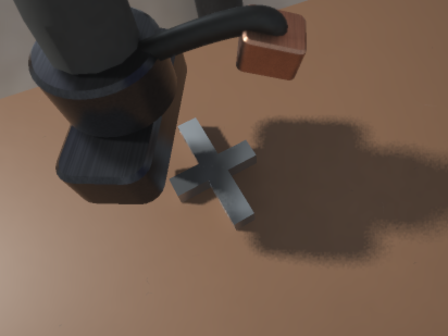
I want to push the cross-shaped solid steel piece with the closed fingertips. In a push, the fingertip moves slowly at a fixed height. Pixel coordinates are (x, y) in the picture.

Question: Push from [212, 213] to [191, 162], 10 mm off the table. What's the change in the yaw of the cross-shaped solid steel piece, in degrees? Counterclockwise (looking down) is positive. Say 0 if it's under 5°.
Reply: -34
